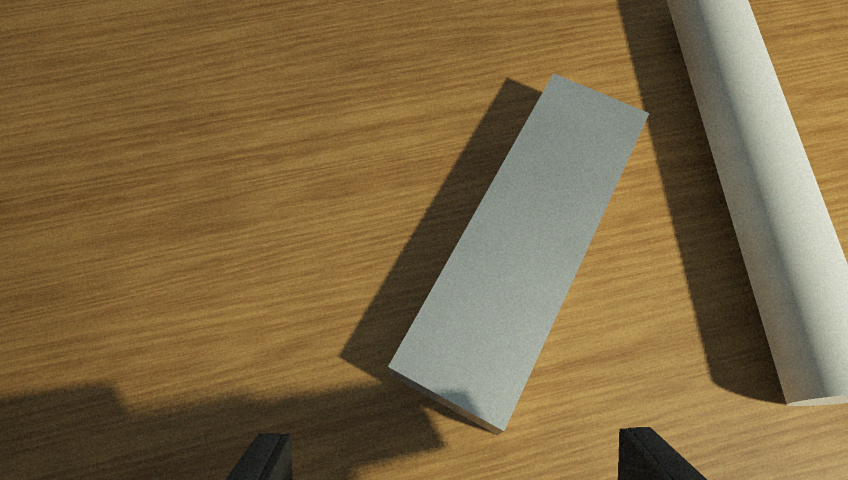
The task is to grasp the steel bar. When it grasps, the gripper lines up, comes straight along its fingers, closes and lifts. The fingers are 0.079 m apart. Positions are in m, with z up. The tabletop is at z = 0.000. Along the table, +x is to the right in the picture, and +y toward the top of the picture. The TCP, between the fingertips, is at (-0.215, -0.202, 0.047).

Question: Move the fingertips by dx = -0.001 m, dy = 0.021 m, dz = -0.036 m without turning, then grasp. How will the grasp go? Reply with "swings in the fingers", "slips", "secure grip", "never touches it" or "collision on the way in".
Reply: slips

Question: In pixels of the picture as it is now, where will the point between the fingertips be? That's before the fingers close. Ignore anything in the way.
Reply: (442, 398)

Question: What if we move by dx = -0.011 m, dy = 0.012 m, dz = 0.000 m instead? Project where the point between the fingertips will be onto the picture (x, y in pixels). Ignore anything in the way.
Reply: (412, 414)

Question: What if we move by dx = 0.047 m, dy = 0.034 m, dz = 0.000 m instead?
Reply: (626, 330)

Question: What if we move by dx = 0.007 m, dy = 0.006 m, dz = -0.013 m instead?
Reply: (478, 444)
